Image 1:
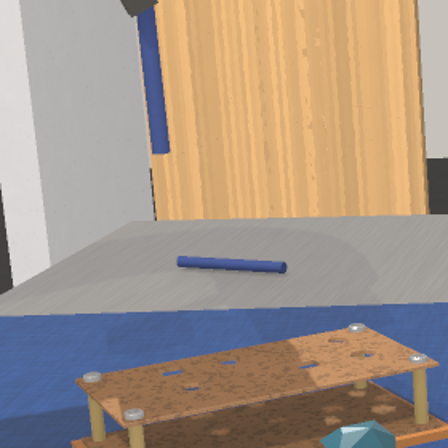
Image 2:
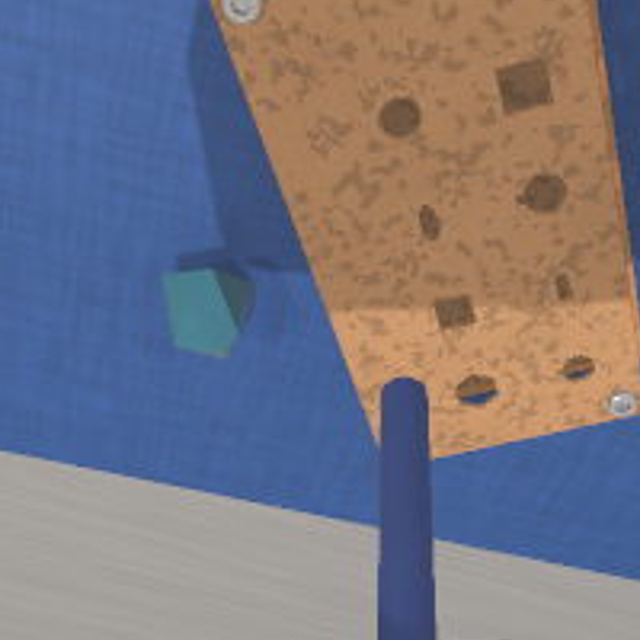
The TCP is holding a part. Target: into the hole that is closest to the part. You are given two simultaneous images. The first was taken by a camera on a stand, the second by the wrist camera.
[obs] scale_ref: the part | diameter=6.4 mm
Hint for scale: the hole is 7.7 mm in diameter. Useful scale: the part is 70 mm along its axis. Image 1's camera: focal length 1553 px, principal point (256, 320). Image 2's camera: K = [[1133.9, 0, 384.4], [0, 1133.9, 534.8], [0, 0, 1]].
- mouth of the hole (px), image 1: (193, 386)
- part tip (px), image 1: (161, 152)
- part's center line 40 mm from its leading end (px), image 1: (148, 36)
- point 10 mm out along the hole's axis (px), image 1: (190, 360)
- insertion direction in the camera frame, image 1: [0.08, 0.96, 0.25]
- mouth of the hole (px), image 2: (400, 120)
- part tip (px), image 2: (404, 395)
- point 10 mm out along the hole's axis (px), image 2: (402, 145)
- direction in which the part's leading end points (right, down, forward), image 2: [0.00, -0.71, 0.70]
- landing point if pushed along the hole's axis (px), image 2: (391, 104)
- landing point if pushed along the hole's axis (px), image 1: (184, 388)
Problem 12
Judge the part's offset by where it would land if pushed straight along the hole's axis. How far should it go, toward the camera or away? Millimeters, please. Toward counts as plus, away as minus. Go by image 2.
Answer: -3 mm
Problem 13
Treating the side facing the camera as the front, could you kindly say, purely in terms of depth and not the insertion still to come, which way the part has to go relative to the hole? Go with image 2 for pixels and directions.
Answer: Toward the back
